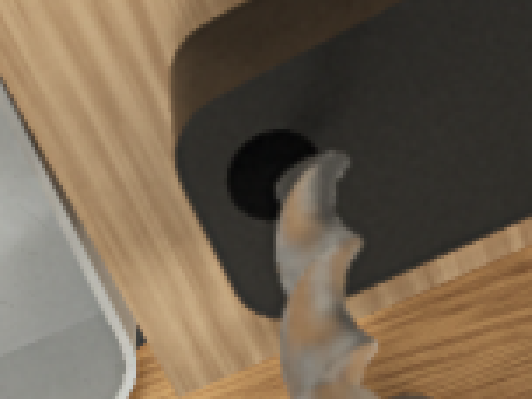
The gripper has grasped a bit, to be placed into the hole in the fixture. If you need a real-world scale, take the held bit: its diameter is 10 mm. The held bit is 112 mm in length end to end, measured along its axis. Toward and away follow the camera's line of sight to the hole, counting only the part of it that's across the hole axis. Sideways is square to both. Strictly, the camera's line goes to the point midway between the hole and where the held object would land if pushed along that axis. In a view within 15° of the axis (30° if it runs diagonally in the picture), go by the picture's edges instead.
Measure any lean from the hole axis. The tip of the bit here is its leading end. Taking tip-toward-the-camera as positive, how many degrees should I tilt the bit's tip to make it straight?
2 degrees
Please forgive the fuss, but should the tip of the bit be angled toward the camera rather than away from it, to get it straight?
Yes
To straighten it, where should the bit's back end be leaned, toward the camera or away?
It should be leaned away from the camera.
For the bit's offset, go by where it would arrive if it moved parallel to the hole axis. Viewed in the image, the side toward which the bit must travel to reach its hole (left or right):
Left
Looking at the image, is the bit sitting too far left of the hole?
No
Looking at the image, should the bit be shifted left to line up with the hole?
Yes
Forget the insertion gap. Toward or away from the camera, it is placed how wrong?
Too much toward the camera
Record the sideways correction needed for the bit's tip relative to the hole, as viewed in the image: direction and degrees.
Left, 3°
